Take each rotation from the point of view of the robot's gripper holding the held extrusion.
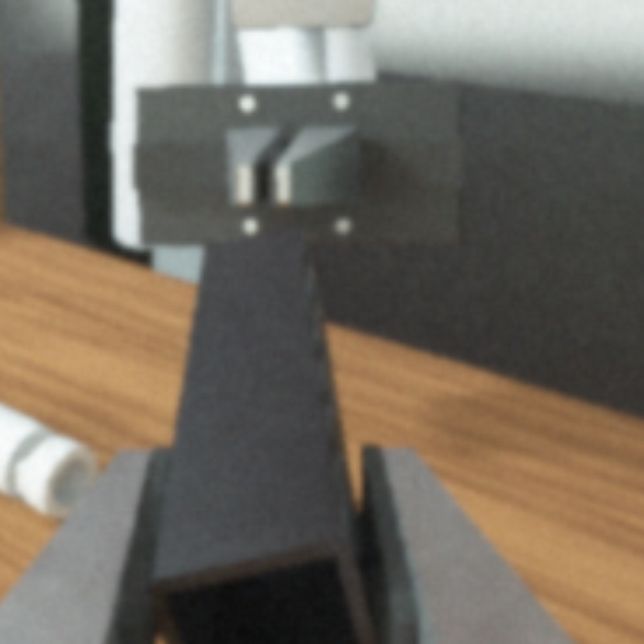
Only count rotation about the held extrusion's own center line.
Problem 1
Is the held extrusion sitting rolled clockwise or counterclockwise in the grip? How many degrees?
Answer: 14° counterclockwise
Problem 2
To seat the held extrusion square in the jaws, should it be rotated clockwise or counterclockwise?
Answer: clockwise
